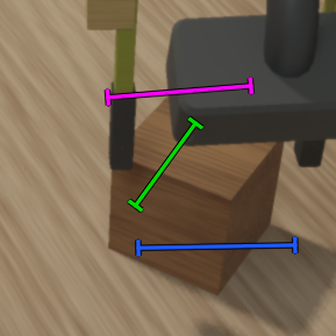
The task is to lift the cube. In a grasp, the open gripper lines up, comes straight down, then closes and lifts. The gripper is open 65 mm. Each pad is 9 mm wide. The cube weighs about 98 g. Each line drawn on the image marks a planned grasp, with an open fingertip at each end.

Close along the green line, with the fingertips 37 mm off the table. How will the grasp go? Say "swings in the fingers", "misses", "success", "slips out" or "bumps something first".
success
